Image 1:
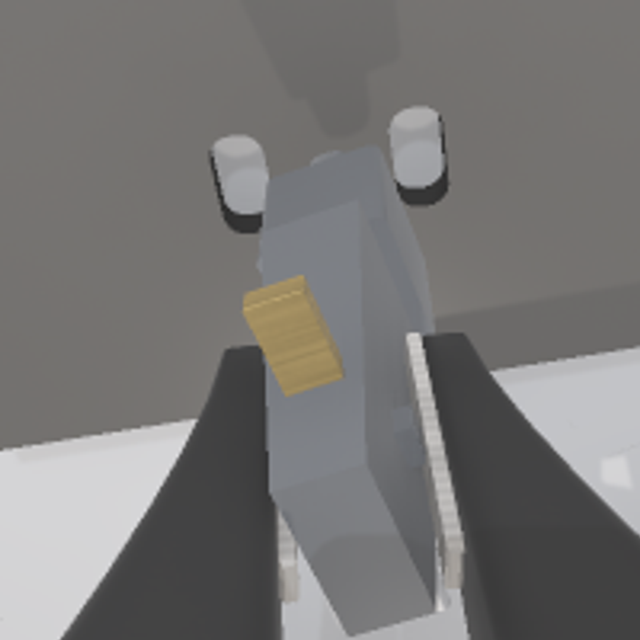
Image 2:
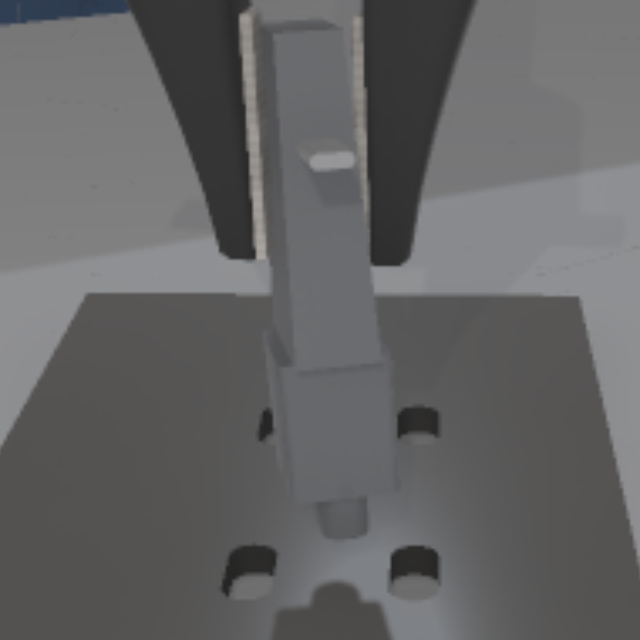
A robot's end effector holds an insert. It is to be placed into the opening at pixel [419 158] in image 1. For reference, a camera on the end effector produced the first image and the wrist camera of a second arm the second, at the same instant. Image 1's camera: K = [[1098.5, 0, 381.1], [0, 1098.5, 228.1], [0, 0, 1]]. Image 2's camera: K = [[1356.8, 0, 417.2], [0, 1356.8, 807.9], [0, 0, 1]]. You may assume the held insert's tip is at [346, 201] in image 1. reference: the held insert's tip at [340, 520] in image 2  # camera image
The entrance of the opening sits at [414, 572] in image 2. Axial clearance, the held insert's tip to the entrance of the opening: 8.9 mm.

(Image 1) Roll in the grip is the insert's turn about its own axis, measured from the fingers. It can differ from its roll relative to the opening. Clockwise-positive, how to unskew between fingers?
+19°

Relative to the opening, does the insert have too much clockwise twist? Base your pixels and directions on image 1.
No.

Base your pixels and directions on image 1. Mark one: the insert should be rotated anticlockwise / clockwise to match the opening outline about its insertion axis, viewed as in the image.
clockwise

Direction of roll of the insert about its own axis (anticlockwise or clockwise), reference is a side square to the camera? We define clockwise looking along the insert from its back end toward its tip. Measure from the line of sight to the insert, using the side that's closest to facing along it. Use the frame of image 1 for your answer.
anticlockwise

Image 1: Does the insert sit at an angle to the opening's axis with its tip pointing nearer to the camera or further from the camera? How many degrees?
further, 6°
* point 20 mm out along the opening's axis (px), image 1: [439, 235]
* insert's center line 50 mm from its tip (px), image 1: [353, 432]
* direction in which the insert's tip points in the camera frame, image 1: [-0.04, -0.48, 0.88]
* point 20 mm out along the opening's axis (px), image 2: [414, 454]
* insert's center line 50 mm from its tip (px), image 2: [310, 167]
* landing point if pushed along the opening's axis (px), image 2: [342, 570]
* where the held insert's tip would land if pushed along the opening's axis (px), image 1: [341, 168]

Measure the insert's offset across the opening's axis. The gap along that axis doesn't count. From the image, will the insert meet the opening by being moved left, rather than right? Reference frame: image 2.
No

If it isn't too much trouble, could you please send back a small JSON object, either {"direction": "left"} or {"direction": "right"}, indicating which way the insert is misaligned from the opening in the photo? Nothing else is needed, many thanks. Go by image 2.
{"direction": "left"}

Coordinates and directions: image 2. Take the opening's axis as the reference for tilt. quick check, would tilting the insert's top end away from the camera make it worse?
yes
